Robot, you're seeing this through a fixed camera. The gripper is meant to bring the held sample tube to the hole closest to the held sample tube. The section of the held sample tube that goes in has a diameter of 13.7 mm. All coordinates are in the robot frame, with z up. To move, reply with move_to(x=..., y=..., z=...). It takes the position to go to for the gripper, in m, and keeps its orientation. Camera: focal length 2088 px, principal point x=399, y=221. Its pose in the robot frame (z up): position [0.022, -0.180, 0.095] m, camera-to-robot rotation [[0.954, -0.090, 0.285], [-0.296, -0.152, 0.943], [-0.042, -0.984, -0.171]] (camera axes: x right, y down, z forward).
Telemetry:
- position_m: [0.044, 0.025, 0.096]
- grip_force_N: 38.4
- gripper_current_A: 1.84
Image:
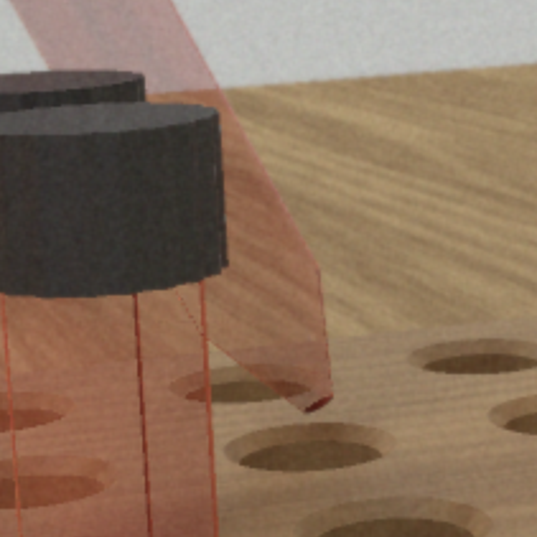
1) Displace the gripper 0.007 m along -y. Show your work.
Now at [0.044, 0.025, 0.096]
Move by [0.000, -0.007, 0.000]
x: 0.044 + 0.000 = 0.044
y: 0.025 - 0.007 = 0.018
z: 0.096 + 0.000 = 0.096
Final answer: move_to(x=0.044, y=0.018, z=0.096)
